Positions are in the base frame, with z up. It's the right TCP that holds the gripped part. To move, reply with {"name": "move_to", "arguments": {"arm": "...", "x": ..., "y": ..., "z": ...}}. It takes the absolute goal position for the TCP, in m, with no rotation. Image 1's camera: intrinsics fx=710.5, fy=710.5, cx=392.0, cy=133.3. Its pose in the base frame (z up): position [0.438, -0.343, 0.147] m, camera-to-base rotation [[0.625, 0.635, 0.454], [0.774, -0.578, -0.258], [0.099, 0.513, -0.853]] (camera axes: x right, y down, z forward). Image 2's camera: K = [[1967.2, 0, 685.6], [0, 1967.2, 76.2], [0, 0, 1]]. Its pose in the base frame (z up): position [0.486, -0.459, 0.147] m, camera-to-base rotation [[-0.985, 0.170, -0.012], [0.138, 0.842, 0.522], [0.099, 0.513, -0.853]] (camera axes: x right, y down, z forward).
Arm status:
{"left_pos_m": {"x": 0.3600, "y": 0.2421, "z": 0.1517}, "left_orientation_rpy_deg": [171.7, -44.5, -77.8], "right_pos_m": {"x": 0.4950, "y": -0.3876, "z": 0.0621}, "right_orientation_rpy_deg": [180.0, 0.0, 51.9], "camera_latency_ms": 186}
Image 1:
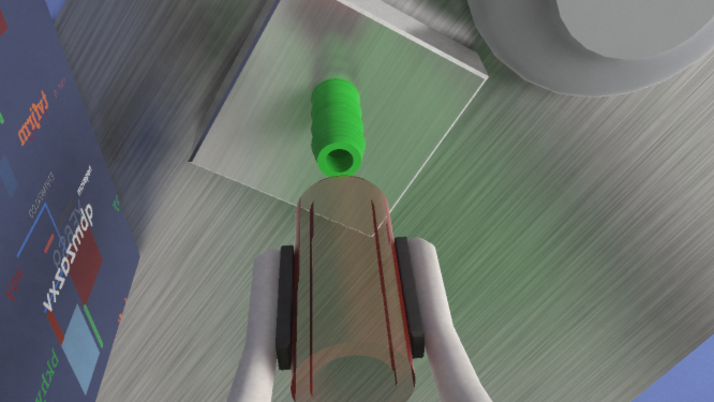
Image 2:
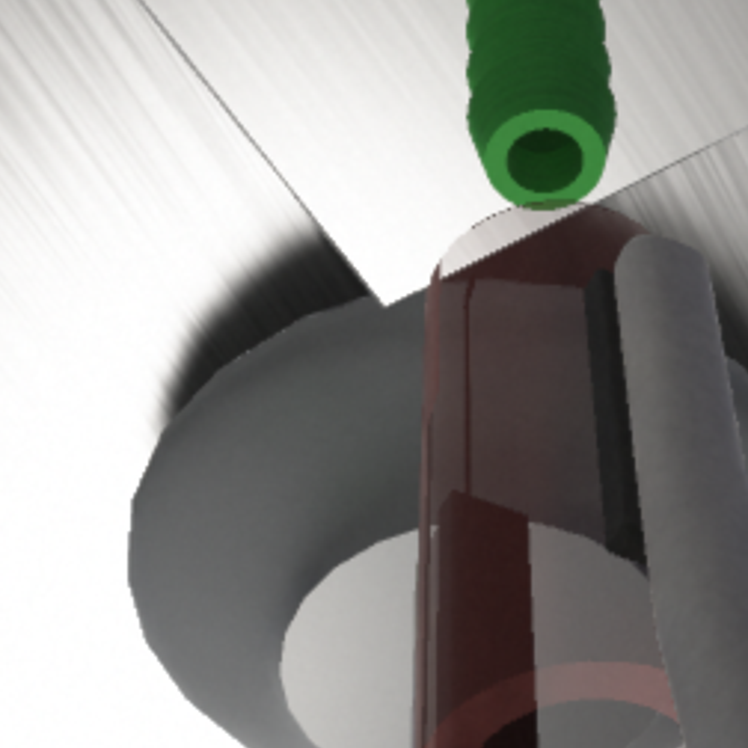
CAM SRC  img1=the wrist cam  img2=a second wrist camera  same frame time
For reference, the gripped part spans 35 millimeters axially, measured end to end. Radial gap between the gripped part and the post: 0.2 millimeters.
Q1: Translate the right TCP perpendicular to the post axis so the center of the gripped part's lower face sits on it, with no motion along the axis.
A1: {"name": "move_to", "arguments": {"arm": "right", "x": 0.4950, "y": -0.3875, "z": 0.0621}}
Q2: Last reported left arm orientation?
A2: [171.7, -44.5, -77.8]
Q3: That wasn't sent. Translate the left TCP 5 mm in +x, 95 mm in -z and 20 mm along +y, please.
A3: {"name": "move_to", "arguments": {"arm": "left", "x": 0.3650, "y": 0.2621, "z": 0.0567}}
